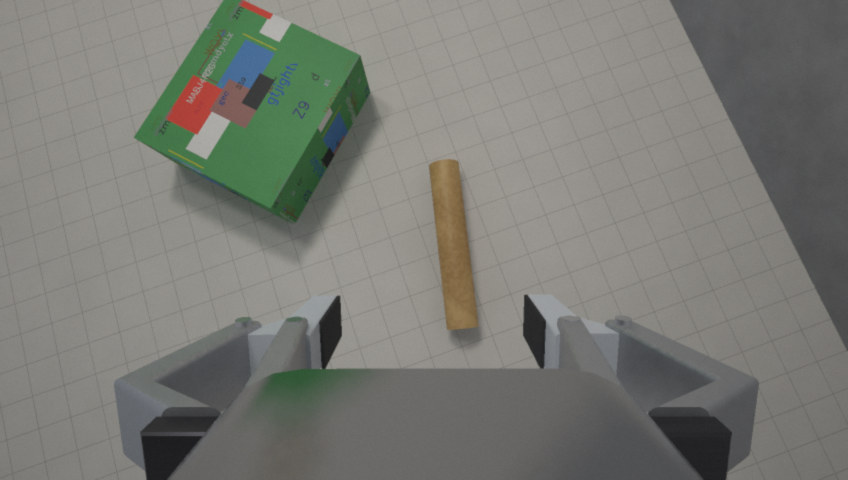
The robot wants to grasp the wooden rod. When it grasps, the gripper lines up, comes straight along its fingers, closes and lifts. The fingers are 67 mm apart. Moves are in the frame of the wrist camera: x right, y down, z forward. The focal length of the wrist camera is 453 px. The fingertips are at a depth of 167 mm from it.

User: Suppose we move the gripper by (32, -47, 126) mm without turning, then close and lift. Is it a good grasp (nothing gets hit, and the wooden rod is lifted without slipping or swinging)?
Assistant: Yes.

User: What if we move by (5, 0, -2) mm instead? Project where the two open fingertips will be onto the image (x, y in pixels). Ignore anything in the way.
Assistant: (354, 316) and (538, 315)

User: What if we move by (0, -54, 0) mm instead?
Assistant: (341, 170) and (523, 168)

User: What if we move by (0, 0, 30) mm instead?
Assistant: (354, 304) and (507, 303)

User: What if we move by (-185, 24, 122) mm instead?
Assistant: (87, 321) and (190, 321)

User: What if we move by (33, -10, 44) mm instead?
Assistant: (430, 279) and (574, 278)

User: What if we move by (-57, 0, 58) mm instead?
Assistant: (247, 296) and (381, 295)

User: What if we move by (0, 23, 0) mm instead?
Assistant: (341, 378) and (523, 377)

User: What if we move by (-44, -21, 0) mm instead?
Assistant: (223, 257) and (404, 256)
